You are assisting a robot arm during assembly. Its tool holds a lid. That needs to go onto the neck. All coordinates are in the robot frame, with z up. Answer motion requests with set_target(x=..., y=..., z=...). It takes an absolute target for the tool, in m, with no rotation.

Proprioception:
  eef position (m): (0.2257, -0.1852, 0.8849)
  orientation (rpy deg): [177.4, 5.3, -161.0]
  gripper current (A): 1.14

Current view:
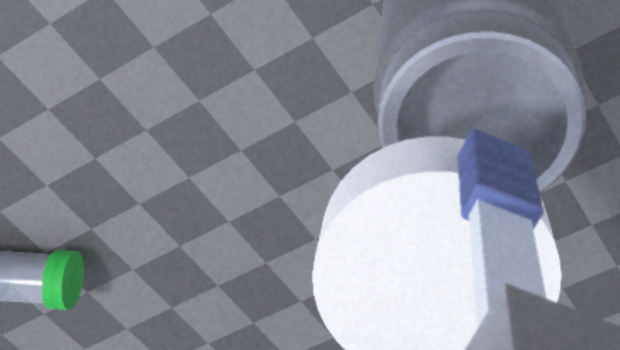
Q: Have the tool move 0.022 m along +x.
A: set_target(x=0.2477, y=-0.1852, z=0.8849)
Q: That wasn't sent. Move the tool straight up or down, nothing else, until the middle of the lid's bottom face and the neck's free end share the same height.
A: set_target(x=0.2257, y=-0.1852, z=0.8667)
